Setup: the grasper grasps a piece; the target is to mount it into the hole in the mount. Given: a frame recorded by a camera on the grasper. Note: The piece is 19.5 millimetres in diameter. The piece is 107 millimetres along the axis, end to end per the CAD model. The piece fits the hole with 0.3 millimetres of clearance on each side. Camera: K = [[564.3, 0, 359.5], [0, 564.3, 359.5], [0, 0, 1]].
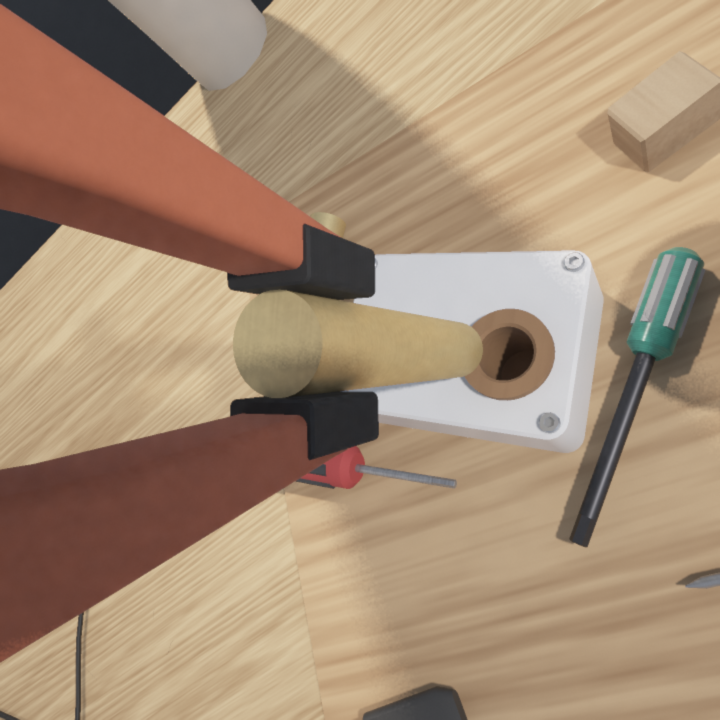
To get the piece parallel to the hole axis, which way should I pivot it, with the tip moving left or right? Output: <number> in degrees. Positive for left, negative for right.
-1
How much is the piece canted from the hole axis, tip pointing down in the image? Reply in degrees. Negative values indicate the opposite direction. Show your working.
Tip at (455, 349)
50 mm back along its center line: (399, 348)
If it were straight, that would be at (391, 297)
The difference has a component of 49.1 px down in the image
At about 3.4 px/mm, that's 49.1 / 3.4 = 14.4 mm
Its tail end leans asin(14.4 / 50) = 17° that way, so its tip points up in the image
Answer: -17
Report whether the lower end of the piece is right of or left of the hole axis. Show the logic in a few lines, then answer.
Tip at (455, 349), hole at (504, 352)
Gap along the axis ≈ 11.0 mm
Pushed straight in, it lands at (465, 358)
Its miss has a component of 39.0 px left
Scale that way ≈ 2.75 px/mm
Offset = 39.0 / 2.75 = 14.2 mm
Answer: left
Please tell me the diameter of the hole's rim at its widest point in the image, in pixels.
58
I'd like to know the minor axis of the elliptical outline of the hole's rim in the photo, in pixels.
52
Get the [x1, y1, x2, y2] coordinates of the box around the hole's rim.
[476, 325, 533, 379]
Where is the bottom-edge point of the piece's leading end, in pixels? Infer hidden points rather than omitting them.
(459, 377)
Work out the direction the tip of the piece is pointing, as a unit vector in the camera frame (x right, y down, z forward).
[0.45, -0.01, 0.89]
